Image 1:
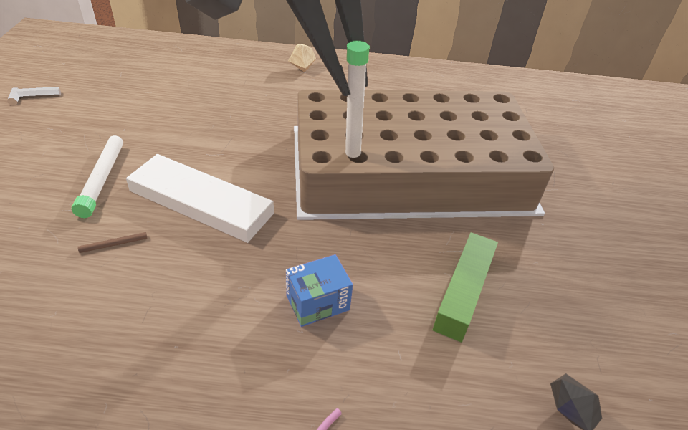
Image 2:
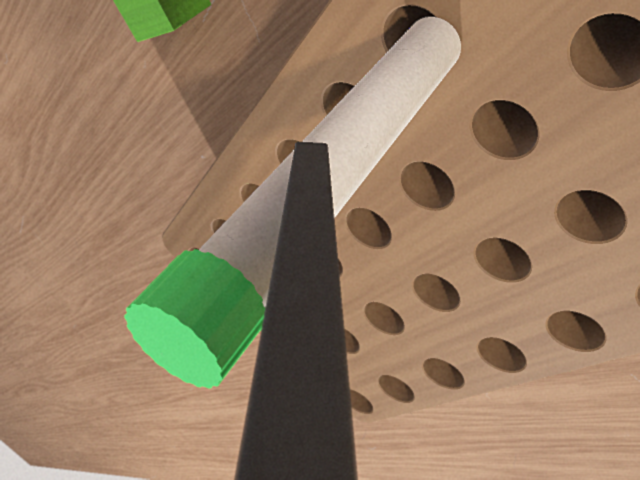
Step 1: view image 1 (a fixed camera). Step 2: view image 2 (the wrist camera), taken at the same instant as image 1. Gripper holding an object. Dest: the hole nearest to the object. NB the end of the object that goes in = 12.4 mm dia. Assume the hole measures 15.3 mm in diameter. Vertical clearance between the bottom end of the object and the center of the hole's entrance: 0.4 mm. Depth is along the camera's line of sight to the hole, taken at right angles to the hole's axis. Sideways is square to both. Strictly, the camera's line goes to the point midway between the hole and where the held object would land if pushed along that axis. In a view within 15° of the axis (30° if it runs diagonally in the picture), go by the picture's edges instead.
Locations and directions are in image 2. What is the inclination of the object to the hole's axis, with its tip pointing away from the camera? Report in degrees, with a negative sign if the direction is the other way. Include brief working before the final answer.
Tip at [435, 42]
50 mm back along its center line: [327, 167]
If it were straight, that would be at [321, 172]
The difference has a component of 7.3 px towards the camera
At about 3.86 px/mm, that's 7.3 / 3.86 = 1.9 mm
Its rear end leans asin(1.9 / 50) = 2° that way, so its tip points away from the camera
=> 2
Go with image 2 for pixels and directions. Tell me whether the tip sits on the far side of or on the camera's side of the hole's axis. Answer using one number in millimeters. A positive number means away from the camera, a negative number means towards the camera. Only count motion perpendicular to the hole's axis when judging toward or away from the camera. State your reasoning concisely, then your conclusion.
Image 2: tip at [435, 42], hole at [413, 39]
Image 1: tip at [353, 153], hole at [358, 156]
Let g be the gap along the axis, d the offset away from image 2's camera, and s the offset to the right in image 2
s ≈ 4.1 mm
In image 2 it looks -2.8 mm out along the axis: 0.58 g + 0.82 d - 0.02 s = -2.8
In image 1 it looks 2.3 mm out along the axis: 0.79 g + 0.12 d + 0.6 s = 2.3
Solving: g = 0.3 mm, d = -3.6 mm
=> -3.6
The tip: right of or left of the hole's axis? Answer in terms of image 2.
right
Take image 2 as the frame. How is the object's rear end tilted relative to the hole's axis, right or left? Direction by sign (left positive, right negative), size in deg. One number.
0
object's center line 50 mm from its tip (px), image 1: [355, 99]
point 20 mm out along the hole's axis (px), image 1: [360, 136]
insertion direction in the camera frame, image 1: [-0.06, 0.71, 0.70]
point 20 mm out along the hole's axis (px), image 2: [373, 82]
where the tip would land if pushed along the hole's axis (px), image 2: [436, 42]
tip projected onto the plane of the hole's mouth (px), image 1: [353, 153]
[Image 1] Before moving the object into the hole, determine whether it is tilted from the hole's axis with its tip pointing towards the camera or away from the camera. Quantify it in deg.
0 degrees
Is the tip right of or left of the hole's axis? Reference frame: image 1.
left
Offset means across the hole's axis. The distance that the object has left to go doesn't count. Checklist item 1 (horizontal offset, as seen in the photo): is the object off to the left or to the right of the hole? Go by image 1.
Left
